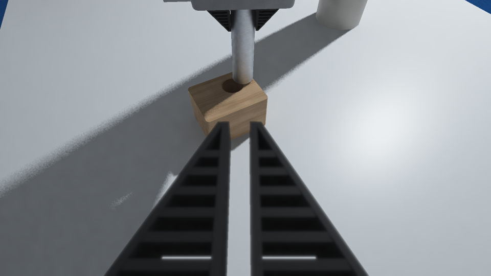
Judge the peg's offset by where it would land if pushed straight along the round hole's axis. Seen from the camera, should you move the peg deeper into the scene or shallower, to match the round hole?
Shallower
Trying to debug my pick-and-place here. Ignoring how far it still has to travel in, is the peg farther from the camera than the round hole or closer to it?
Farther
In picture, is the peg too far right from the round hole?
Yes
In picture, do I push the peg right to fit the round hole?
No
